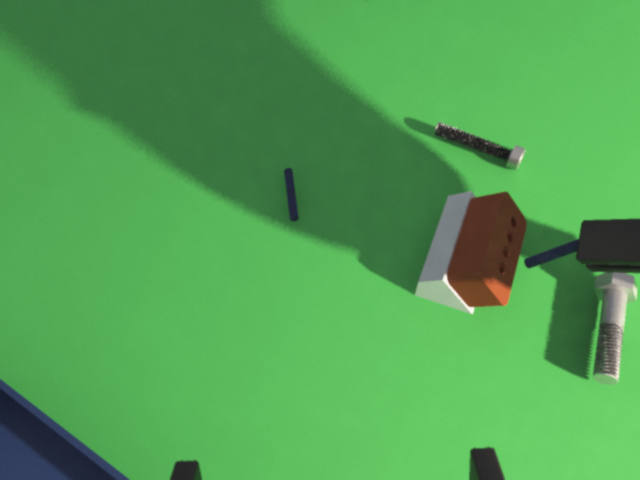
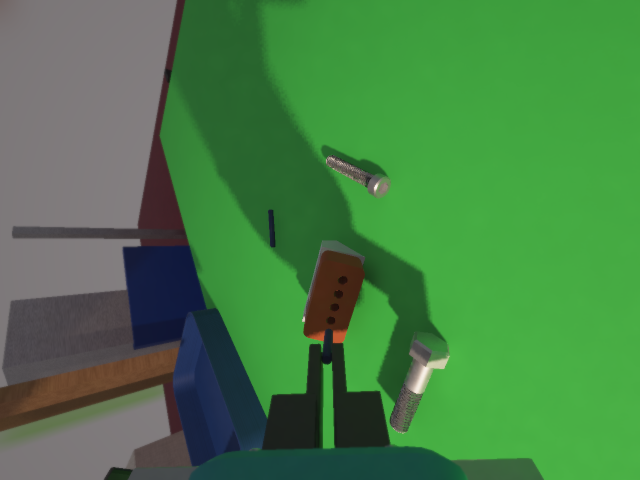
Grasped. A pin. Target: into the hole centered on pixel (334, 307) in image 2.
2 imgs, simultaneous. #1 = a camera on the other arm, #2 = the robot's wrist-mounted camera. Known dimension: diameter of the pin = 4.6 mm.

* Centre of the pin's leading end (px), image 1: x=526, y=264
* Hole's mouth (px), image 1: x=506, y=252
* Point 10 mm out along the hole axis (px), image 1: x=527, y=249
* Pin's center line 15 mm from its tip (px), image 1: x=560, y=251
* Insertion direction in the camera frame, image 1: [-0.71, 0.12, 0.70]
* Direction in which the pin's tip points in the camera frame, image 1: [-0.71, 0.36, 0.60]
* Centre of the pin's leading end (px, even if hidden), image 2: x=328, y=332
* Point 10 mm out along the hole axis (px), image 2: x=335, y=317
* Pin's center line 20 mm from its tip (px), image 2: x=327, y=347
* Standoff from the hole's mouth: 12 mm
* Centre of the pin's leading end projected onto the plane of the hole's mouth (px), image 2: x=328, y=320
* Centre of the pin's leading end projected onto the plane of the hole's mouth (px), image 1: x=500, y=266
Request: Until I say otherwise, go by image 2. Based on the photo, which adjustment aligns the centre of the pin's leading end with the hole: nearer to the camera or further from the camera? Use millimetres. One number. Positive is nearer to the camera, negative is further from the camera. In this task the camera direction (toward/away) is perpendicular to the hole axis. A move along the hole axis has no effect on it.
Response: +8
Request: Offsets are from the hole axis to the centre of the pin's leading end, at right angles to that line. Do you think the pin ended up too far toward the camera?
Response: No
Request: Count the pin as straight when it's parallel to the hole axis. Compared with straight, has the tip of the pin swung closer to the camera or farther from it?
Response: farther
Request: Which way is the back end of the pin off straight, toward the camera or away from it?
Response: Toward the camera, by 15°.
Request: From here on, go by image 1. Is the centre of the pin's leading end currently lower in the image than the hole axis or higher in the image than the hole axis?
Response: Lower
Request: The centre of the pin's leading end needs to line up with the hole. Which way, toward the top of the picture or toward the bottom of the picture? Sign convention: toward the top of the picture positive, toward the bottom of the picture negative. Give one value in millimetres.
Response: +6
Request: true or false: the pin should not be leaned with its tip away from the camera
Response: false
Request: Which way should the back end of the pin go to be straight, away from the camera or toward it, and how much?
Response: Toward the camera, 5 degrees.
